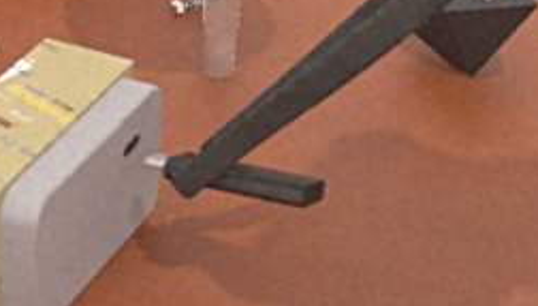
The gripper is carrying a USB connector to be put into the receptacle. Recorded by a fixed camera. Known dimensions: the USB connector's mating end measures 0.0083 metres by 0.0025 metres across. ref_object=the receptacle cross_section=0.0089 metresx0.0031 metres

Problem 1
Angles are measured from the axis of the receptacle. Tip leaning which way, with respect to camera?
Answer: Away from the camera.
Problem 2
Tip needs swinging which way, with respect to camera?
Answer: Toward the camera.
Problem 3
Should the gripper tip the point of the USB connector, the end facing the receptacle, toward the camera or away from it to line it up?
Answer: Toward the camera
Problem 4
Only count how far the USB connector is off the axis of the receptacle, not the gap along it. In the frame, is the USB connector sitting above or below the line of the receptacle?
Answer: Below
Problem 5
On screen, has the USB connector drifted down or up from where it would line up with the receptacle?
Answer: Down
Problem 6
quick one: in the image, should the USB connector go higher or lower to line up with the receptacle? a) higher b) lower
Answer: a
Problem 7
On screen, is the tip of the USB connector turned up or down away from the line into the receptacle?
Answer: down
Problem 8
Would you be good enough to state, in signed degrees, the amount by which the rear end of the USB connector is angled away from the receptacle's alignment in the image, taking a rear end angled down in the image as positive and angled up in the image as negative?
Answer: -4°
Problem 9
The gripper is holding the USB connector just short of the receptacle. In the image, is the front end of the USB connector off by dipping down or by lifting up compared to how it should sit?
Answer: down
